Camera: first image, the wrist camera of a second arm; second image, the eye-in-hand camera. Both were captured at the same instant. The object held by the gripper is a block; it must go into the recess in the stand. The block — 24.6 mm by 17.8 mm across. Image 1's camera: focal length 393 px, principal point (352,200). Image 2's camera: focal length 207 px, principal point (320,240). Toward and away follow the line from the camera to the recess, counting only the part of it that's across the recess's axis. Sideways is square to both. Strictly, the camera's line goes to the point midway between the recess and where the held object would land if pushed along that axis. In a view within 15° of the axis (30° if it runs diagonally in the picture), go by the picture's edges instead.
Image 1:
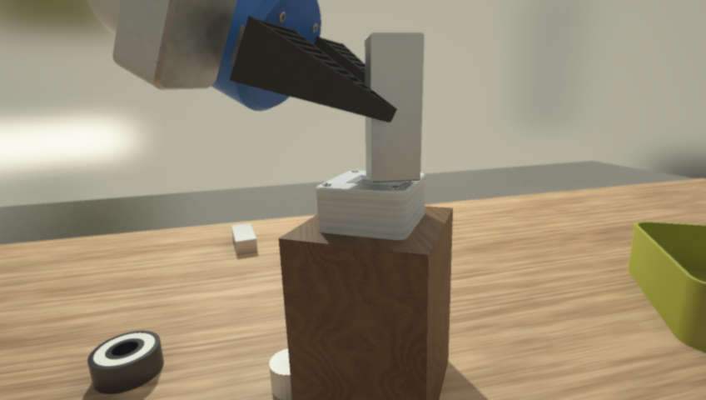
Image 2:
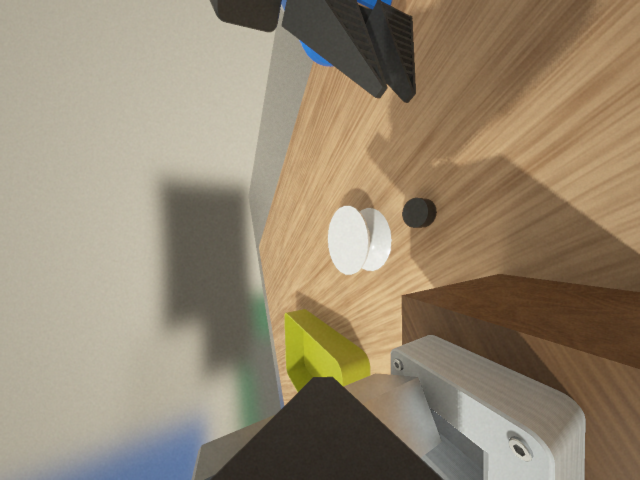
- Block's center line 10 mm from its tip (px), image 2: (384,411)
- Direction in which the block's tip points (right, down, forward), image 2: [0.89, -0.03, 0.45]
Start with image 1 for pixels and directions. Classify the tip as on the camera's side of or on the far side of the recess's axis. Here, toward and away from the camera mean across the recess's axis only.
Camera's side
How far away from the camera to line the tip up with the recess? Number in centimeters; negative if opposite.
1.20
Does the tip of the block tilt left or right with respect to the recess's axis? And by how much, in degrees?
Left, 1°
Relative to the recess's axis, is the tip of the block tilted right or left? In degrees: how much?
Left, 1°
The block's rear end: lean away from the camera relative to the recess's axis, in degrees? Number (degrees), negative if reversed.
0
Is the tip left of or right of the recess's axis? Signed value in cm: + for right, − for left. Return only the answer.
0.73
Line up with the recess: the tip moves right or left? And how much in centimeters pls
Left, 0.73 cm
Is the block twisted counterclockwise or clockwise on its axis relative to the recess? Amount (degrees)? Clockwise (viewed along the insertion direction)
Counterclockwise, 28°
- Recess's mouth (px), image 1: (378,179)
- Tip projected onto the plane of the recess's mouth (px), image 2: (410,397)
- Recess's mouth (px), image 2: (436,445)
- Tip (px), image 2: (404,400)
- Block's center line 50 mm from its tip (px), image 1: (393,77)
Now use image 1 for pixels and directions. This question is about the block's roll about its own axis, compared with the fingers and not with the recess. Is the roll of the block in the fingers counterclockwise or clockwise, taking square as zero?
Counterclockwise
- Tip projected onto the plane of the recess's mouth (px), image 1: (392,184)
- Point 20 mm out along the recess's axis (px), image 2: (394,478)
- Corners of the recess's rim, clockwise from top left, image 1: (349,182), (362,175), (406,177), (396,184)
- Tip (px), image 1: (392,178)
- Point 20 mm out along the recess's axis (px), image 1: (377,143)
